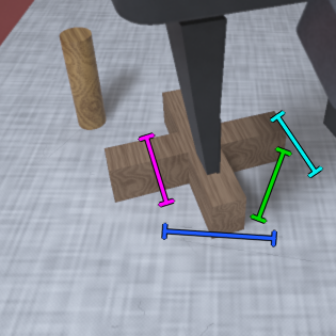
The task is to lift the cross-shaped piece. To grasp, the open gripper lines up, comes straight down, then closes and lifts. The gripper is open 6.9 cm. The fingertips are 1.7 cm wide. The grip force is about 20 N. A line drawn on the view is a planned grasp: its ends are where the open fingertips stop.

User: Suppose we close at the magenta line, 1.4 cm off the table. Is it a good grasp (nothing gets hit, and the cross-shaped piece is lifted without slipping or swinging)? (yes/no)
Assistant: yes
